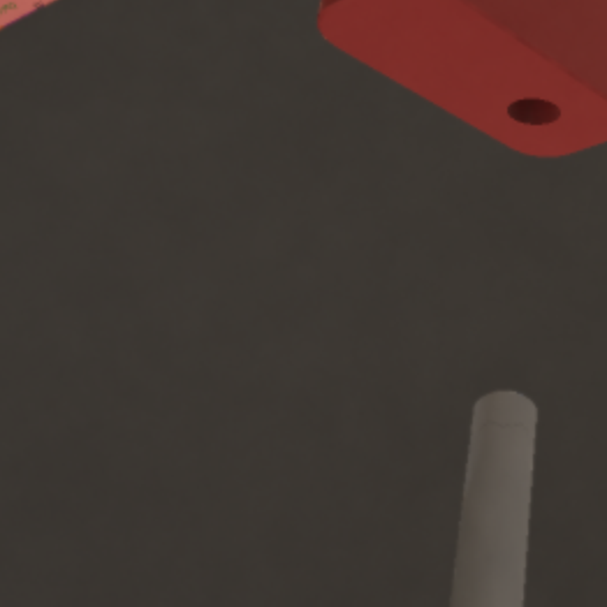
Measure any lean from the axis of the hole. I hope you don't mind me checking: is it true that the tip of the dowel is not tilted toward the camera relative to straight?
Yes
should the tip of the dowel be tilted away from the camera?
no
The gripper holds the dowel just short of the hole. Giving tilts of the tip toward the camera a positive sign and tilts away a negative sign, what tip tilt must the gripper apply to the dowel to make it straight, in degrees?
+20°
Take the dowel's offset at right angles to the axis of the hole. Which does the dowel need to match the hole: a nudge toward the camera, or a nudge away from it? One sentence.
It needs a nudge away from the camera.
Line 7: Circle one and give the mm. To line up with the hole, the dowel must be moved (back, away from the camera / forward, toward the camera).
Back, away from the camera, 5.3 mm
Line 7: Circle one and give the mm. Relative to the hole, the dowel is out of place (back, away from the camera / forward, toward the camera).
Forward, toward the camera, 5.3 mm
